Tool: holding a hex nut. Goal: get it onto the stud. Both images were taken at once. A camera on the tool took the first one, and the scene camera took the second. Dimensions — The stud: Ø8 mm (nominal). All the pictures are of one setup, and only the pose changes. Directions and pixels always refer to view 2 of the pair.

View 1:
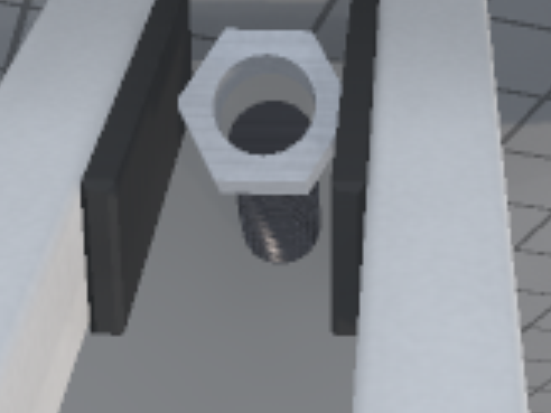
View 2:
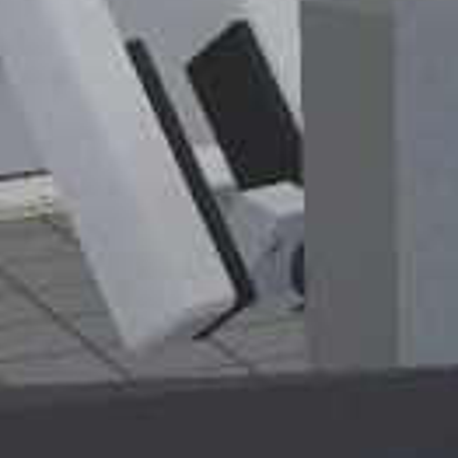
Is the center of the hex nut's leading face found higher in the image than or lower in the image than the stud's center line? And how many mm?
lower, 0.1 mm
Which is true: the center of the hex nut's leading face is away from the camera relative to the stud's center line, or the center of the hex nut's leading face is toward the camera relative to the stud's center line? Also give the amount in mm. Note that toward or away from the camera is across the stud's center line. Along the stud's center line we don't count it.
0.0 mm
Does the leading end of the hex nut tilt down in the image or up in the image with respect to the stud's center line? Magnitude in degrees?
down, 13 degrees

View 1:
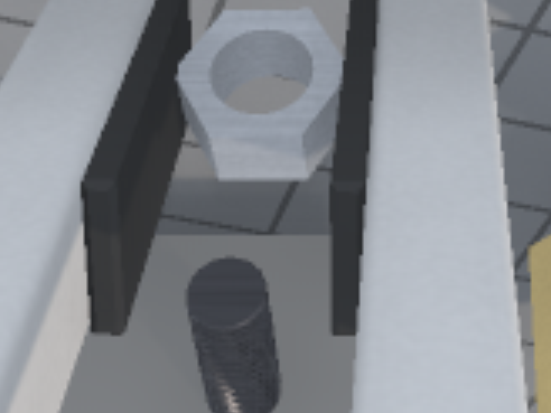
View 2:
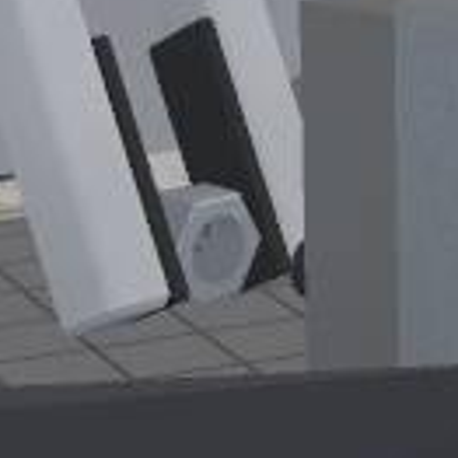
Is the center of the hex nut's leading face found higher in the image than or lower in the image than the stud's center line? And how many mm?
lower, 1.2 mm
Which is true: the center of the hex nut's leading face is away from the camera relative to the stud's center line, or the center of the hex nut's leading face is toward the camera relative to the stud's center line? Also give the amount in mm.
away, 6.5 mm
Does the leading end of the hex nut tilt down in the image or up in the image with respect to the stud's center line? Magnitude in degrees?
down, 2 degrees

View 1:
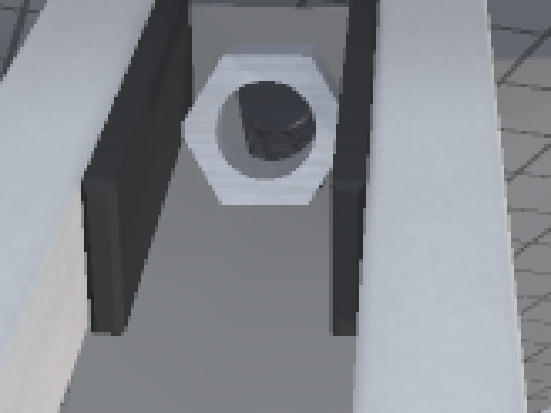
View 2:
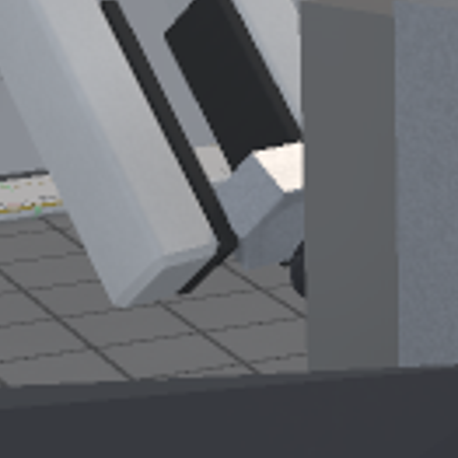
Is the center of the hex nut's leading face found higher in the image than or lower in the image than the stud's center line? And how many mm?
higher, 3.5 mm
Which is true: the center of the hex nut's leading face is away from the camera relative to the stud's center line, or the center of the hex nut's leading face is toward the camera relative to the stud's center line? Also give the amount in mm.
toward, 1.5 mm
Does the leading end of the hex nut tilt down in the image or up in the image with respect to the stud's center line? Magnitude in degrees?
down, 32 degrees

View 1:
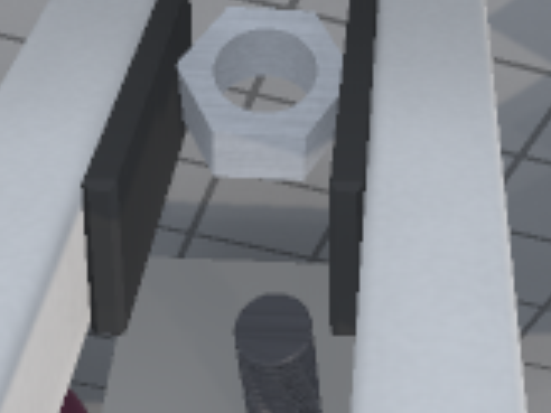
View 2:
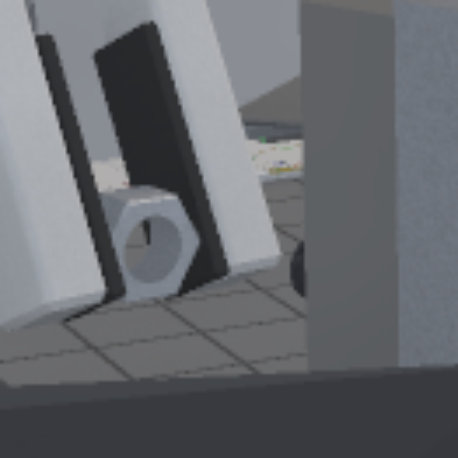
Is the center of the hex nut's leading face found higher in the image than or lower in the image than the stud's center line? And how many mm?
lower, 3.3 mm
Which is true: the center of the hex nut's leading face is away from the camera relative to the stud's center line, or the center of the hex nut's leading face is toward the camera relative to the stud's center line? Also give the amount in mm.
away, 2.4 mm
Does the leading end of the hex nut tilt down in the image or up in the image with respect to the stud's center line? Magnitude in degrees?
down, 2 degrees

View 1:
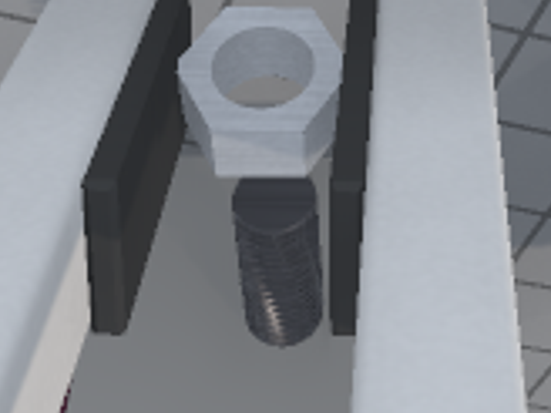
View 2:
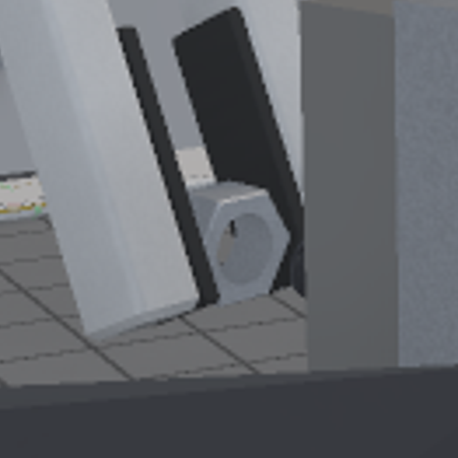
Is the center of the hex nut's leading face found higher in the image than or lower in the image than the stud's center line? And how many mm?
lower, 0.3 mm
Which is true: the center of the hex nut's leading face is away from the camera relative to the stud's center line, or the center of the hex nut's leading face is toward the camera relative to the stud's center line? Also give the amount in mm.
away, 0.1 mm
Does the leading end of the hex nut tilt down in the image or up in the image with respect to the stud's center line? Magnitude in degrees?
down, 1 degree
